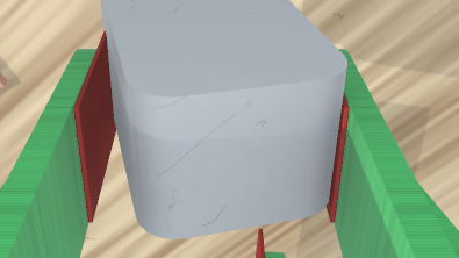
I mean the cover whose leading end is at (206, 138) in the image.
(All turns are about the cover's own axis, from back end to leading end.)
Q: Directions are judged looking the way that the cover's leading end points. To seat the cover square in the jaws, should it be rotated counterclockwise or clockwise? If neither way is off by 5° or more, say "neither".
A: clockwise

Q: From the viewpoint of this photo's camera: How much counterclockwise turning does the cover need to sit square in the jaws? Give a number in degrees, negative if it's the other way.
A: -14

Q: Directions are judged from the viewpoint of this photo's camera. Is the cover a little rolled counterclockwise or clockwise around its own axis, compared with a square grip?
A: counterclockwise
